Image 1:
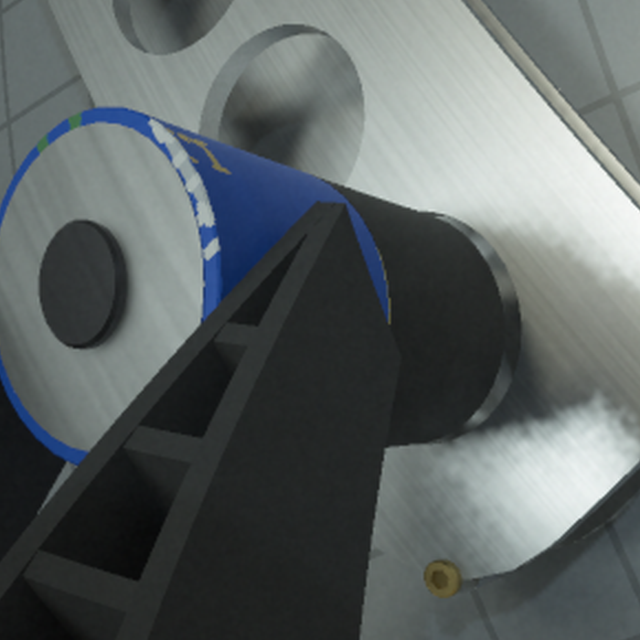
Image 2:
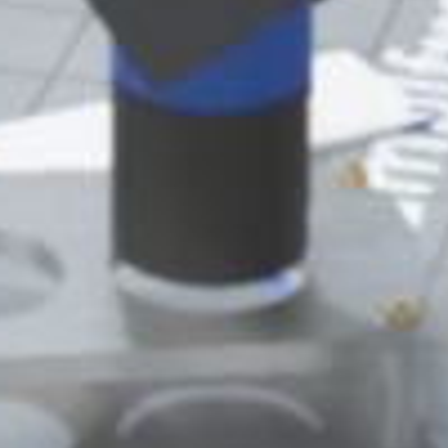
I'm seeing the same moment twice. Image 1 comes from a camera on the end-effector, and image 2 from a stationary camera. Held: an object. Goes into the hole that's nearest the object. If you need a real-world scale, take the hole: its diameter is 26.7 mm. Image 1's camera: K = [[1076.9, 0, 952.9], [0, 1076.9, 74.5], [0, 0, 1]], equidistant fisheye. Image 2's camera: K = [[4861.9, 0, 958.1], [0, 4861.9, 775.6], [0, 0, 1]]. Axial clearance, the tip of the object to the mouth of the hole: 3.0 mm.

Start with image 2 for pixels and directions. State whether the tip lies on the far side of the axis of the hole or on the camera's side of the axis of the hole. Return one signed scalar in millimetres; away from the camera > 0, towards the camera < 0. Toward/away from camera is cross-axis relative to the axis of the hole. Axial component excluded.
-0.3
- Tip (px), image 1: (402, 327)
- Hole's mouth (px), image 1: (416, 327)
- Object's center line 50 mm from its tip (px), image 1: (87, 285)
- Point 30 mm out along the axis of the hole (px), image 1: (265, 308)
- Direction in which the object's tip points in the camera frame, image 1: [0.00, 0.26, 0.97]
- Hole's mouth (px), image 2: (209, 262)
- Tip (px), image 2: (209, 243)
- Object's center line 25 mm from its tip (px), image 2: (211, 70)
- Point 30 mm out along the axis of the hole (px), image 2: (210, 56)
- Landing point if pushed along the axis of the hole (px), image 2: (209, 263)
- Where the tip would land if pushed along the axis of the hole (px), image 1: (415, 328)
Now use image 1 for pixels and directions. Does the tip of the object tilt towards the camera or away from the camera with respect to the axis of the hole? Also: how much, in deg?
0°
